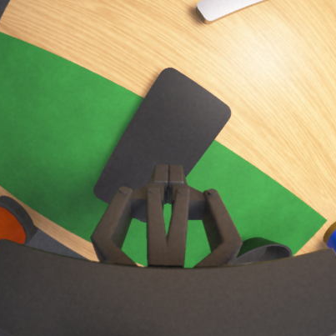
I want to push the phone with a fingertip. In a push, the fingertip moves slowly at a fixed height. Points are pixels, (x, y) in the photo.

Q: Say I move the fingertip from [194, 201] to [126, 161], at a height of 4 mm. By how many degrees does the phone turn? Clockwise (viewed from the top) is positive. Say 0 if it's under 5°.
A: 39
